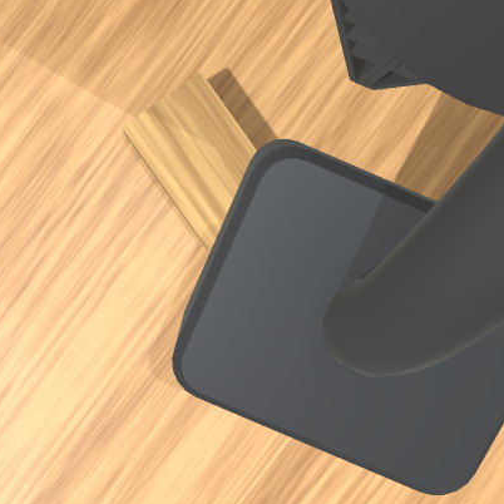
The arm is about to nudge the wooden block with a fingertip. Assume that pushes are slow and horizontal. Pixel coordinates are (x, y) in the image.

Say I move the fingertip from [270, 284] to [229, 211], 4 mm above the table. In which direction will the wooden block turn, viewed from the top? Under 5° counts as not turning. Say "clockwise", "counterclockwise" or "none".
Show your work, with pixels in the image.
In the image, it goes mostly up.
The center of mass is at [203, 163].
The push's line passes through the center of mass.
Pushing up, through the center of mass, slides it with almost no turn.
Answer: none
